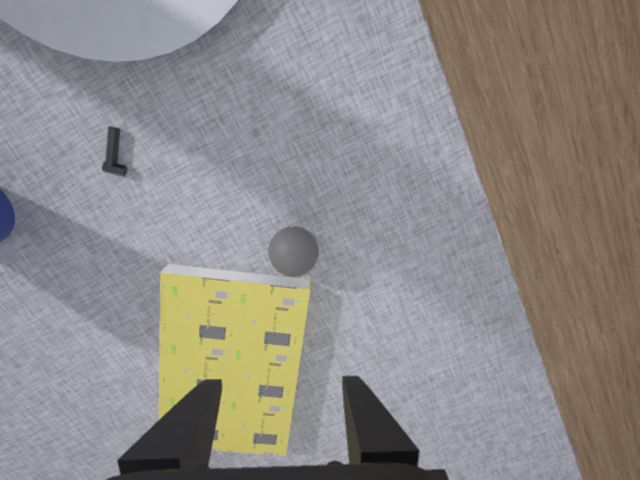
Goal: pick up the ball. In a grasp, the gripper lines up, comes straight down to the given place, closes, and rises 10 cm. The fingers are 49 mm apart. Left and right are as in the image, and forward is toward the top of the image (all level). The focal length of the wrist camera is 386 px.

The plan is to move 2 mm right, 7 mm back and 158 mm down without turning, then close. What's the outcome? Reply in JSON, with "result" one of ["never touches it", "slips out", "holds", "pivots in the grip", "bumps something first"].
{"result": "slips out"}

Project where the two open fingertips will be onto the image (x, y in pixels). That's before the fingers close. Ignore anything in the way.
[264, 258] and [325, 257]
